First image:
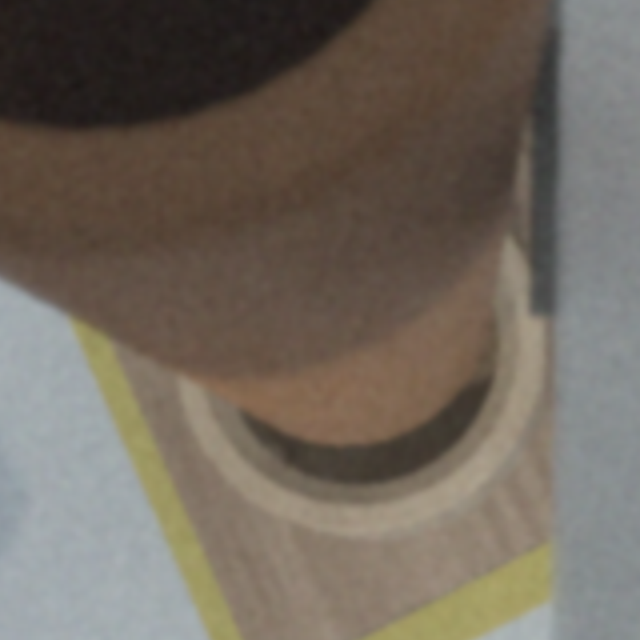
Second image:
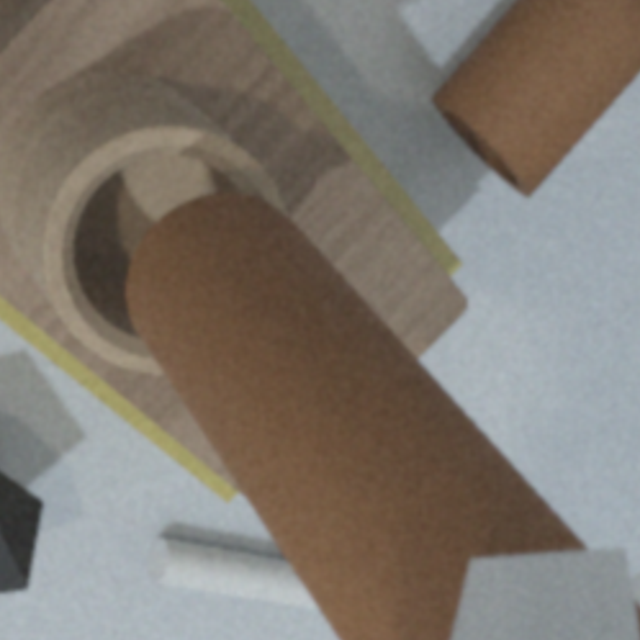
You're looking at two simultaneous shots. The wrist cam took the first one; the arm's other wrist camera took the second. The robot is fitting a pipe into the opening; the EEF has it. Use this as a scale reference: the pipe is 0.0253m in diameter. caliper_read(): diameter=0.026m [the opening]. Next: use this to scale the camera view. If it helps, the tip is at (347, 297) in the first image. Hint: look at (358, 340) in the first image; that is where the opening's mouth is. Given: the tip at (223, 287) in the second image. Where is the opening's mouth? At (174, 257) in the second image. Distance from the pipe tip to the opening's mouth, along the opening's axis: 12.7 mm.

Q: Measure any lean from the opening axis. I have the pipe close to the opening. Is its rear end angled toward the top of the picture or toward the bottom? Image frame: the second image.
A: Bottom
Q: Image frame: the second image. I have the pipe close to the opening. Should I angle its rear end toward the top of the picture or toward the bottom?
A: Top
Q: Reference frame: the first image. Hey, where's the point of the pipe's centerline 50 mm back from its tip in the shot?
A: (312, 221)
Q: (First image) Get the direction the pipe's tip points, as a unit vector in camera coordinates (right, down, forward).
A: [-0.03, 0.25, 0.97]
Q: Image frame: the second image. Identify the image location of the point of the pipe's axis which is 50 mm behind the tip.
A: (376, 485)
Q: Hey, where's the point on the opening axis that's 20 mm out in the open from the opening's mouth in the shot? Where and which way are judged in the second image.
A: (226, 314)
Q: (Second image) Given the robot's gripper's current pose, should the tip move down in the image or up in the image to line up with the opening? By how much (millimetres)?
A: Down, 0.2 mm
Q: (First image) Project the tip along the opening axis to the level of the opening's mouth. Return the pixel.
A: (360, 315)
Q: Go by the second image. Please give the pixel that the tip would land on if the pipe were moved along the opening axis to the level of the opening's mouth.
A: (190, 252)
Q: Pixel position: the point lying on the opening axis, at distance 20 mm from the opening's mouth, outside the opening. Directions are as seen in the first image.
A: (338, 313)
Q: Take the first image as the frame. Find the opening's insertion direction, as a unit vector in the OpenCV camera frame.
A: [0.02, 0.28, 0.96]
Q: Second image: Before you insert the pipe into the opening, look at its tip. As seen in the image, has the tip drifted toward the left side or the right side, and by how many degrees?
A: The right side, 2 degrees
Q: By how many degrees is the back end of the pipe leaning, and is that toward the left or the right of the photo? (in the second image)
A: 2°, toward the left.
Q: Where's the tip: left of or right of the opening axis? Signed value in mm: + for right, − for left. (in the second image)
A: 2.3
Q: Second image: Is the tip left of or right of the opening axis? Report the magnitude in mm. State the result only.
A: Right, 2.3 mm
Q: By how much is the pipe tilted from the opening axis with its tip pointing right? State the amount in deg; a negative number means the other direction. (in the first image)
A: -3
